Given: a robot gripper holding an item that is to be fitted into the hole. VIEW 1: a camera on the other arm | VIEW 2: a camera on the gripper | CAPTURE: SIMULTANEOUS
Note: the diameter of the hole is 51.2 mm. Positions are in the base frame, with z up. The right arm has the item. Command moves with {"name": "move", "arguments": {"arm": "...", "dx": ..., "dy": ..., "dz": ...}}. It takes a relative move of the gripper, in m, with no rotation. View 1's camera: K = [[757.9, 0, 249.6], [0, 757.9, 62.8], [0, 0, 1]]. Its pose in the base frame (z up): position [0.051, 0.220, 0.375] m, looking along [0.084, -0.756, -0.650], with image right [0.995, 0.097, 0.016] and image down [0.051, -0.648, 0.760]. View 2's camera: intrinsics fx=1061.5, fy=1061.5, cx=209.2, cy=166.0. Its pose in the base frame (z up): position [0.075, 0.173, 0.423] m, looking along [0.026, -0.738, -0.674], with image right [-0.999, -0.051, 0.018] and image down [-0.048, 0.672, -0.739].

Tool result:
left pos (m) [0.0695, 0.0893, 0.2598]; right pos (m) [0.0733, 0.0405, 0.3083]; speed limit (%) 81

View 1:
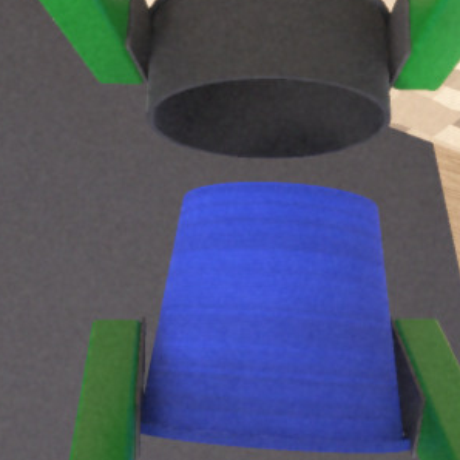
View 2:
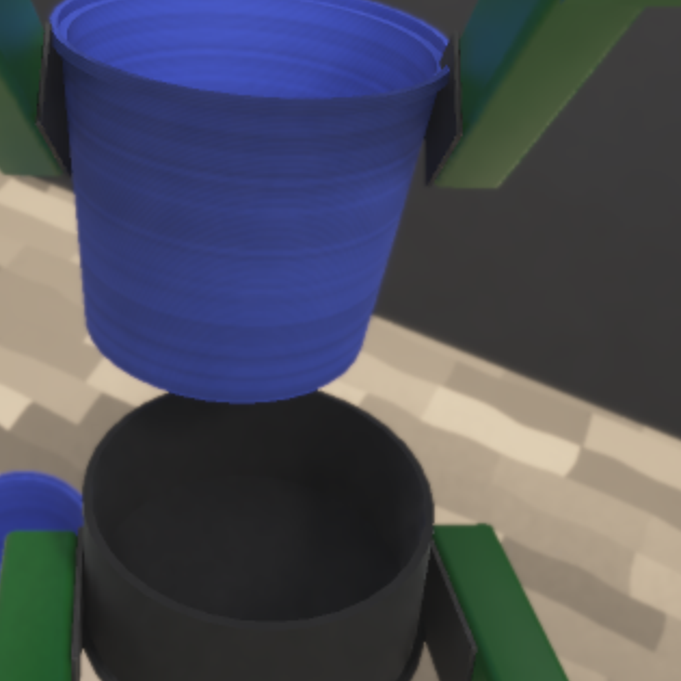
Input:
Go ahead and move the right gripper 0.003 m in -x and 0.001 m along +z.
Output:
{"name": "move", "arguments": {"arm": "right", "dx": -0.0030, "dy": 0.0000, "dz": 0.0010}}
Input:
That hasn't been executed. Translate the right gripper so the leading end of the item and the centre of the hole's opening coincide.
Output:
{"name": "move", "arguments": {"arm": "right", "dx": -0.0065, "dy": 0.0306, "dz": -0.0029}}
